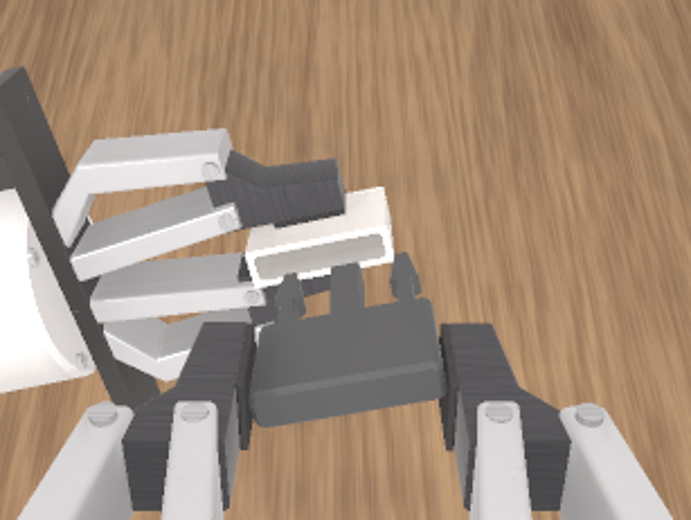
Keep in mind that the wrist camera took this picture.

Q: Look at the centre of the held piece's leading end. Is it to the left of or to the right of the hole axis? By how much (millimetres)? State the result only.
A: Right, 7 mm
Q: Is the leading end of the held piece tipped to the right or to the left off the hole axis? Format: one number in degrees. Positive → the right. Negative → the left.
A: 0
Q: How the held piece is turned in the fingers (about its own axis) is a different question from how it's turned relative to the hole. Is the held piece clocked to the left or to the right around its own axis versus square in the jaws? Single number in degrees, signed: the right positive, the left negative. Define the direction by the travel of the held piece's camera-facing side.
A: -12
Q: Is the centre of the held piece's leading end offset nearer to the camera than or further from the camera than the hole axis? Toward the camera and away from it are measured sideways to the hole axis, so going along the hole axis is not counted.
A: Nearer
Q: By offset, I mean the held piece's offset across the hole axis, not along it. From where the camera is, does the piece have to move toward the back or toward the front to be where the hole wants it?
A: back
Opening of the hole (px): (319, 257)
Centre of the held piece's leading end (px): (347, 273)
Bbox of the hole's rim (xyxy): [252, 232, 387, 281]
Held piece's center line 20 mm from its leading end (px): (347, 321)
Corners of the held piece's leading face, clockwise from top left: (283, 274), (407, 251), (412, 273), (289, 295)
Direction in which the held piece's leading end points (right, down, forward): [-0.01, -0.46, 0.89]
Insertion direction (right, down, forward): [-0.01, -0.46, 0.89]
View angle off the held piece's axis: 31°
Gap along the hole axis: 22 mm
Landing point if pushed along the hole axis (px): (347, 230)
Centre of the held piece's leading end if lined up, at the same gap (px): (316, 302)
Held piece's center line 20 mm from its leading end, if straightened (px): (347, 321)
